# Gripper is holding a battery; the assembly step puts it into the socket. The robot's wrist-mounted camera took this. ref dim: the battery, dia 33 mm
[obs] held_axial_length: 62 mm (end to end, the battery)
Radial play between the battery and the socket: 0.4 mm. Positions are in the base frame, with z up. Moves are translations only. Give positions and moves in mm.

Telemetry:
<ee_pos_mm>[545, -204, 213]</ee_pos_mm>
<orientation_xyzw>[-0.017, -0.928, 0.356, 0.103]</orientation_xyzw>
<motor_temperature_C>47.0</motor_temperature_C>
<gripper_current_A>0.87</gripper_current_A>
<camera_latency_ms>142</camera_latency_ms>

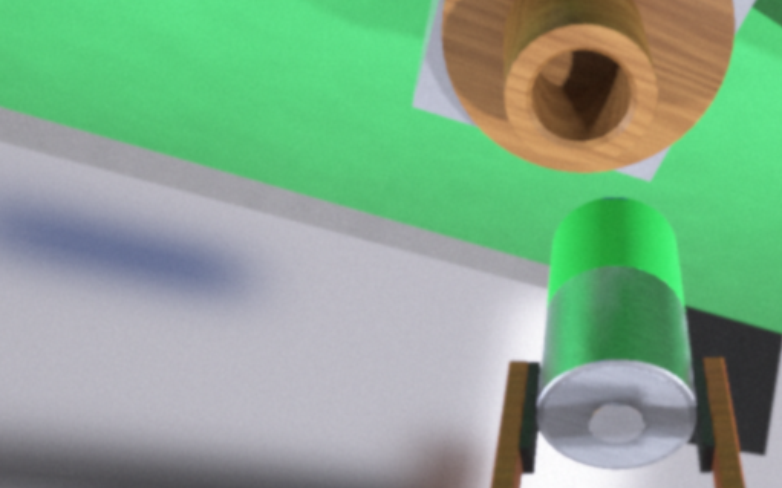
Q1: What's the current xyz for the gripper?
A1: [545, -204, 213]
